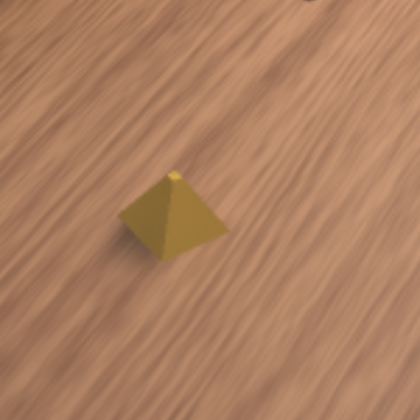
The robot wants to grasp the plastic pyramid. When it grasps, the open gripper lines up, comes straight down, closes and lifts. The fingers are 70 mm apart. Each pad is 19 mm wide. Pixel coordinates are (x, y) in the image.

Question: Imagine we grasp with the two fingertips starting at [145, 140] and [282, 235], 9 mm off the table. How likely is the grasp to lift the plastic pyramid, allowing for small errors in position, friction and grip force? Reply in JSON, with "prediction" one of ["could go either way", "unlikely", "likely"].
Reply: {"prediction": "could go either way"}
